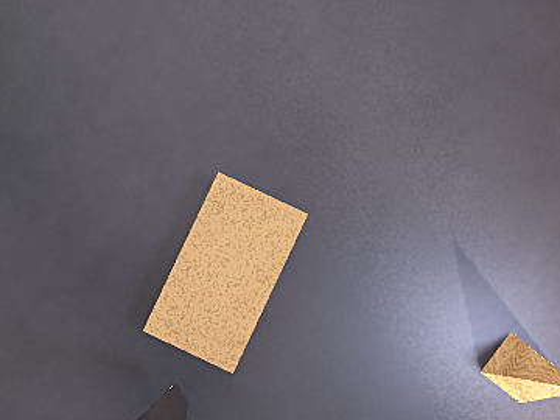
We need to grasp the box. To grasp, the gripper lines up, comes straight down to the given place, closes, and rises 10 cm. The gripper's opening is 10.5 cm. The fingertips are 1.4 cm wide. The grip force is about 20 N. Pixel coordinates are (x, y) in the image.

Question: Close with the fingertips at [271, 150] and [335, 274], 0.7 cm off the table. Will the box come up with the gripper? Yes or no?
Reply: No
